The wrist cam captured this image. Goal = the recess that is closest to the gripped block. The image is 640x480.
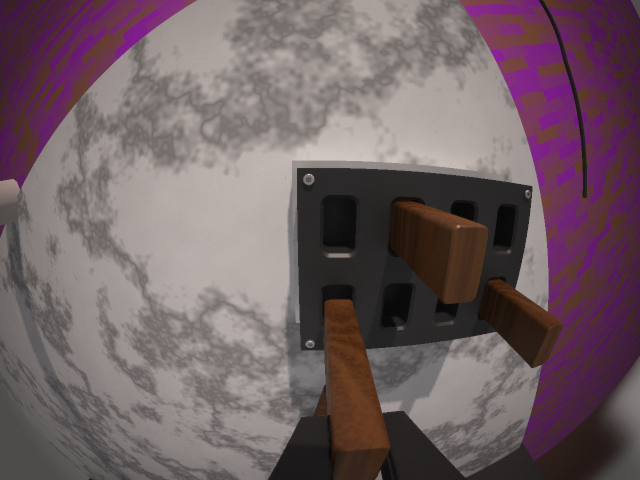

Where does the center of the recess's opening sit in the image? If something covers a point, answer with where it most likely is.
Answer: (337, 310)
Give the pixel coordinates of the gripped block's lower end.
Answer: (337, 321)
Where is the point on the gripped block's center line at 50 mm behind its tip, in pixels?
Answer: (348, 398)
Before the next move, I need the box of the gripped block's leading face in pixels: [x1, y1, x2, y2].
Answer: [324, 299, 351, 340]
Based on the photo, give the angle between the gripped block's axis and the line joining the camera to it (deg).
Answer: 33°
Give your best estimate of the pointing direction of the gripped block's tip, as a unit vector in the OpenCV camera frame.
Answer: [0.00, -0.25, 0.97]
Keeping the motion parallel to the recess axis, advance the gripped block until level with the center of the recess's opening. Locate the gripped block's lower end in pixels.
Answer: (336, 310)
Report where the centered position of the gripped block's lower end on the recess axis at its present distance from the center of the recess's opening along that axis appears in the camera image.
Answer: (339, 321)
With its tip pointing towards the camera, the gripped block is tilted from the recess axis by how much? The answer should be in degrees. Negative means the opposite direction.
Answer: 0
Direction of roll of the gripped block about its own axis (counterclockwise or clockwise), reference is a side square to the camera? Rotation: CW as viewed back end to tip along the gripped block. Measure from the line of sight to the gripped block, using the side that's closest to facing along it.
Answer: Clockwise
